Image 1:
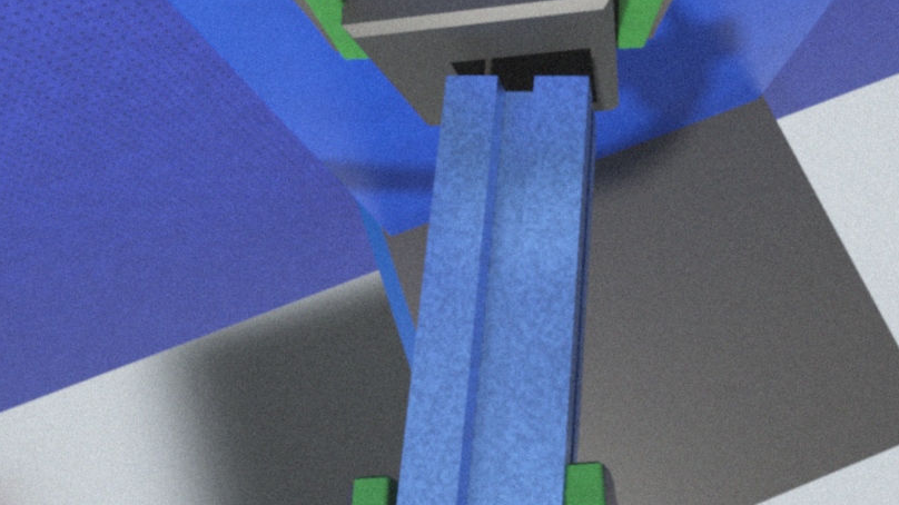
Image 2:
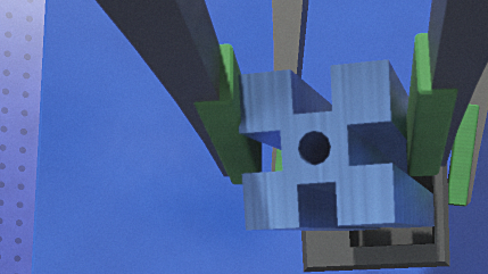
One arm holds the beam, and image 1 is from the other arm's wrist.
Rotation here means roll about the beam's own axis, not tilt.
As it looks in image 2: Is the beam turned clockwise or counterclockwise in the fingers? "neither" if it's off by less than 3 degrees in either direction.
neither

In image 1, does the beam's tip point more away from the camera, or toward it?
Away
